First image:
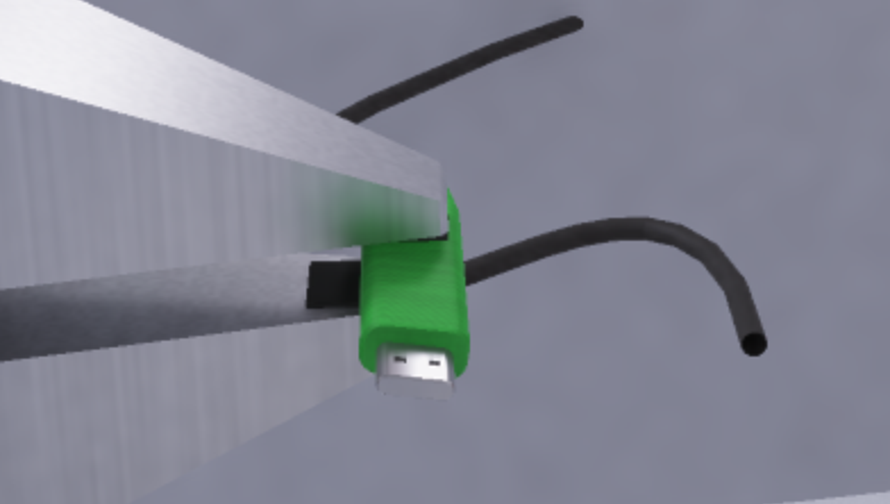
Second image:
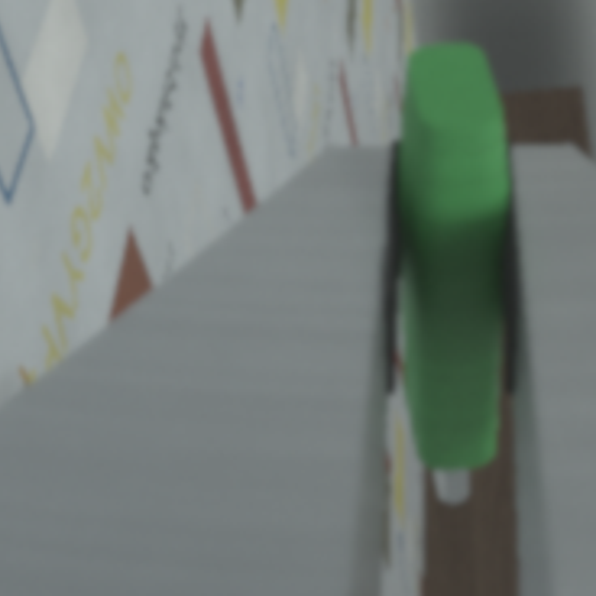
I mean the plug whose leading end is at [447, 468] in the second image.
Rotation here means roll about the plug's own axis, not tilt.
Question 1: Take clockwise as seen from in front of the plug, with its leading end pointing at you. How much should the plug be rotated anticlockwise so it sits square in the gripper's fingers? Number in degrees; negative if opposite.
9

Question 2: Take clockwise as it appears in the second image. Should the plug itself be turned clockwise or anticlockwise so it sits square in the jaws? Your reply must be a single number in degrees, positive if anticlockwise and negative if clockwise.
-9

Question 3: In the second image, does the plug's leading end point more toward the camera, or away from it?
away

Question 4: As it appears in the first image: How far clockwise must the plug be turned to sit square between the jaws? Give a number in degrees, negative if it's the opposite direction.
-9

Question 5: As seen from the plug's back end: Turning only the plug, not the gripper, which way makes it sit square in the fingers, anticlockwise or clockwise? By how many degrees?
clockwise, 9 degrees

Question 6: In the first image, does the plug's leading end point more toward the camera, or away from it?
toward
